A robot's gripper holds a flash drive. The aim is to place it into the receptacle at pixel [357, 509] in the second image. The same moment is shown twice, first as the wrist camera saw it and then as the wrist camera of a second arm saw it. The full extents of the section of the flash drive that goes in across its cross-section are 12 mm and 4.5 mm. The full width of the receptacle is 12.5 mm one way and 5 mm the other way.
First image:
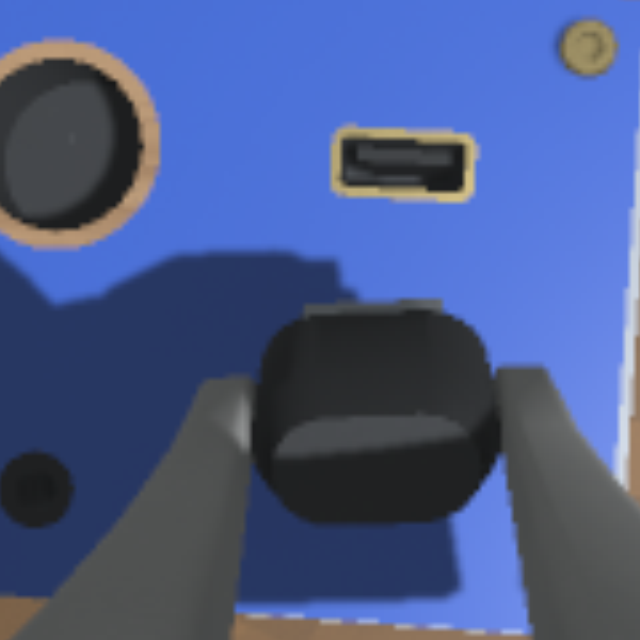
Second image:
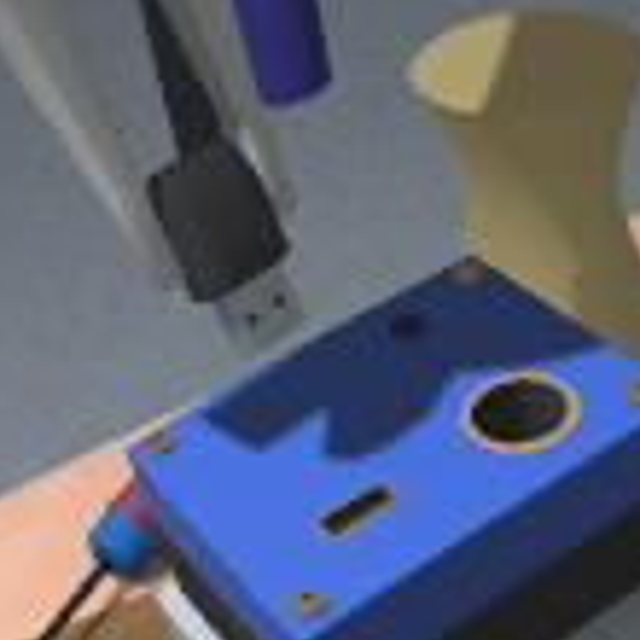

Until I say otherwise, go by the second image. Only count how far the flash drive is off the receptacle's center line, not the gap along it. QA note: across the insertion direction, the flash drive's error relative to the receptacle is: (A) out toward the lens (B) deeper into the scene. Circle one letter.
B

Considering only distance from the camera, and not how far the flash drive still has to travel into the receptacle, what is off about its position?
It is too far from the camera

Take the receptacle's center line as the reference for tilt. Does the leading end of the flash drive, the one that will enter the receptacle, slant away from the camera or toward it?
toward

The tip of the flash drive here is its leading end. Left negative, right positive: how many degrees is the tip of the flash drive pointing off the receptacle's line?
11°

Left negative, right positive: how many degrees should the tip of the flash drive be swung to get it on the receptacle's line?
-11°

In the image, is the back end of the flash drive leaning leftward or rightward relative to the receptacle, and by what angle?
Leftward, 11°

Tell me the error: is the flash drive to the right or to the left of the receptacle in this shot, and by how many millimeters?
To the left, 6 millimeters

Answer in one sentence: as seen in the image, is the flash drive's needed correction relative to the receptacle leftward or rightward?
Its needed correction is rightward.

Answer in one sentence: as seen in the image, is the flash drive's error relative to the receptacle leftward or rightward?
Its error is leftward.
